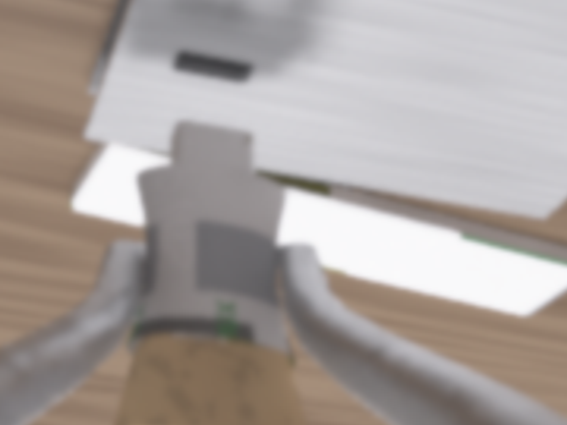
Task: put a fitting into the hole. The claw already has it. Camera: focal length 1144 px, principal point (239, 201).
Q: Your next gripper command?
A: It's lined up and straight, so guide it straight in.

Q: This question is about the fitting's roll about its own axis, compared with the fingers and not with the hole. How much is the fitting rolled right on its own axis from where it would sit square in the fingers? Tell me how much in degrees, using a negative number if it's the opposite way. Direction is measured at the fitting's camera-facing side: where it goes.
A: 17

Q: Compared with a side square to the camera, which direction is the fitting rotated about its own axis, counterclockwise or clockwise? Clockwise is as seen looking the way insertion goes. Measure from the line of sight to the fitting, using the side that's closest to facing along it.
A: Clockwise
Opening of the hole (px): (213, 67)
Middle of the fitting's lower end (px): (212, 133)
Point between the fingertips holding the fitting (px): (212, 254)
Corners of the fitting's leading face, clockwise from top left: (179, 118), (253, 131), (243, 149), (170, 136)
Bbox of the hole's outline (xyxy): [170, 49, 256, 85]
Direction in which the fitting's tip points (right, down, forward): [-0.01, -0.84, 0.54]
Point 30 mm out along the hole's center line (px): (212, 249)
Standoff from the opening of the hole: 12 mm
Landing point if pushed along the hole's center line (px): (212, 67)
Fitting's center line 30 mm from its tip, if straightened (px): (211, 331)
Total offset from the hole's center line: 0 mm
